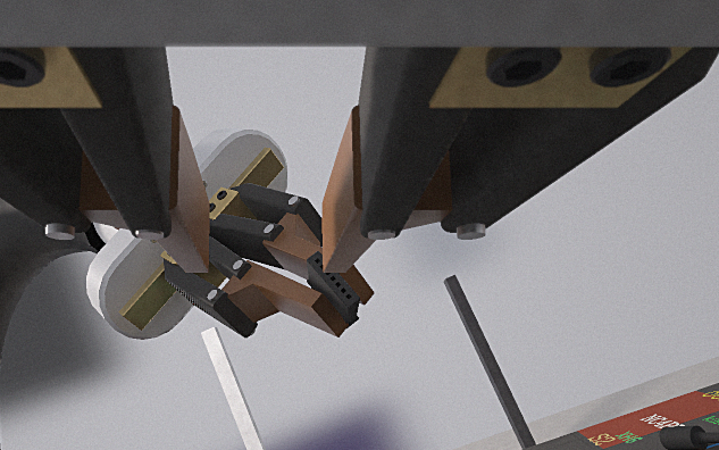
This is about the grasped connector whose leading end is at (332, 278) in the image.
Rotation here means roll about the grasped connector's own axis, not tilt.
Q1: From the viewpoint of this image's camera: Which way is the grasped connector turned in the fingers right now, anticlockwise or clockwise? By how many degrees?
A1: clockwise, 13°
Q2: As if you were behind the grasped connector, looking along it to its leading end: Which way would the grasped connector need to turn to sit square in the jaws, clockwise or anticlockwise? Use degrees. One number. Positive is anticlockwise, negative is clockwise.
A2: -13
